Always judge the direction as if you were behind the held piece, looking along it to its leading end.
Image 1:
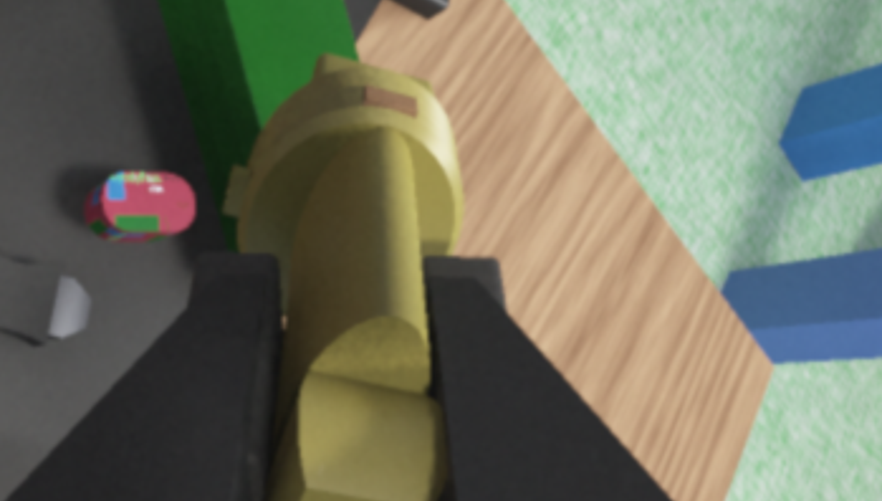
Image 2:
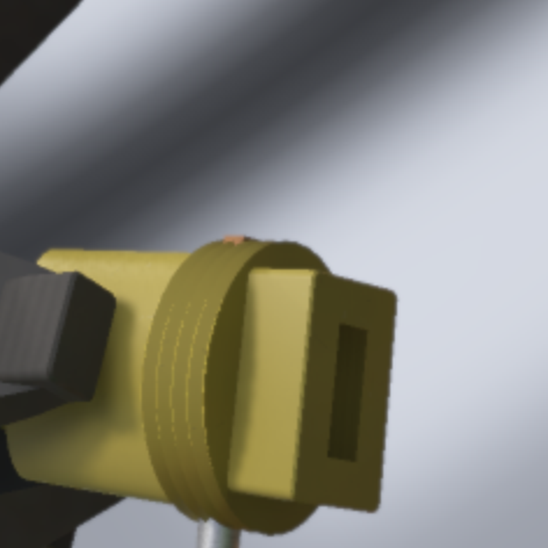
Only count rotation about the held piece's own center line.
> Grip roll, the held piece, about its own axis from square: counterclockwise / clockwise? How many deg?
clockwise, 15°
